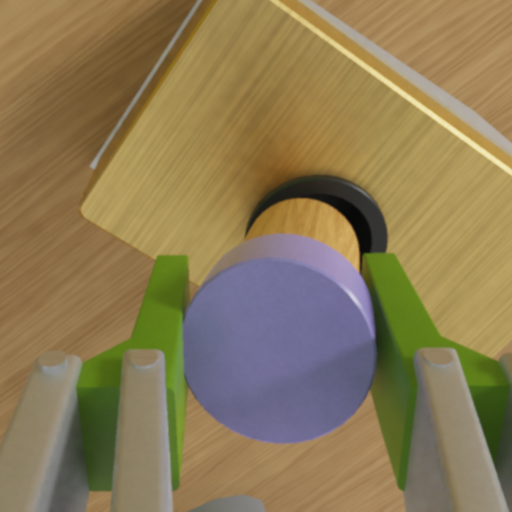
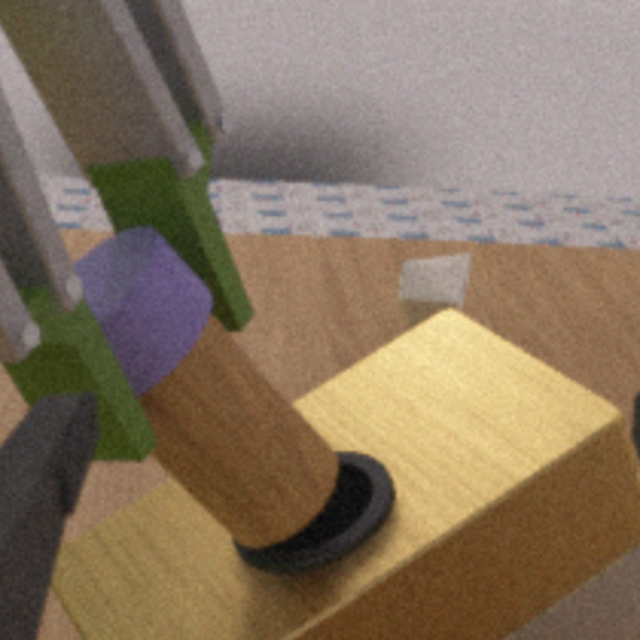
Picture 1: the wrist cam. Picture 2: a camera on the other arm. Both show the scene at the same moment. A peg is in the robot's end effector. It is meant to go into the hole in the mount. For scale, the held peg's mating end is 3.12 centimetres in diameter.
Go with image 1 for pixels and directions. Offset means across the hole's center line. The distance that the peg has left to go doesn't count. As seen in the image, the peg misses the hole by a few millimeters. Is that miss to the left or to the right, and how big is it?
To the left, 4.4 mm

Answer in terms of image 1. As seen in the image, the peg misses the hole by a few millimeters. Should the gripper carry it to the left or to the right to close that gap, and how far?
To the right, 4.4 mm

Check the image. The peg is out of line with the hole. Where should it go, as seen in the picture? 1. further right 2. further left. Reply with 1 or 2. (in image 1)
1

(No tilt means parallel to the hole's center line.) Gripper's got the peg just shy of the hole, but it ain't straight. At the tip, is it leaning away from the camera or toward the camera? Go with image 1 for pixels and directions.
Away

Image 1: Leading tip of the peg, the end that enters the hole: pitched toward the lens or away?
Away

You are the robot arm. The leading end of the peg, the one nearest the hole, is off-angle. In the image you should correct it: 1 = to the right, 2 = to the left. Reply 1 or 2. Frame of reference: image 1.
2

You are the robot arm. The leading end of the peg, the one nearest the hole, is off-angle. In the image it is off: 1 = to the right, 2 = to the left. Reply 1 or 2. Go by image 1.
1

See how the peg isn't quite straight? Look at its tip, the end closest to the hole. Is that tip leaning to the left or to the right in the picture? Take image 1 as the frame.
Right

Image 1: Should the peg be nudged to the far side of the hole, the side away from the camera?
Yes
